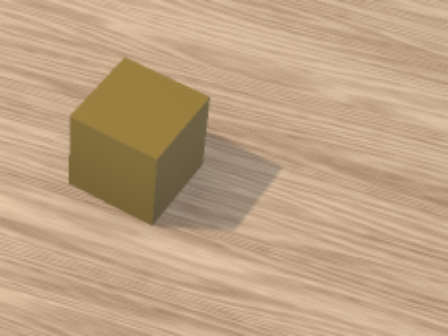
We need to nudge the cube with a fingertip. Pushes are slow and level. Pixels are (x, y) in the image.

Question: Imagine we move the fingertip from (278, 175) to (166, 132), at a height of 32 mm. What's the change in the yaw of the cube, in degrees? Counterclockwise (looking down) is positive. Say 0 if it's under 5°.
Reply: 0
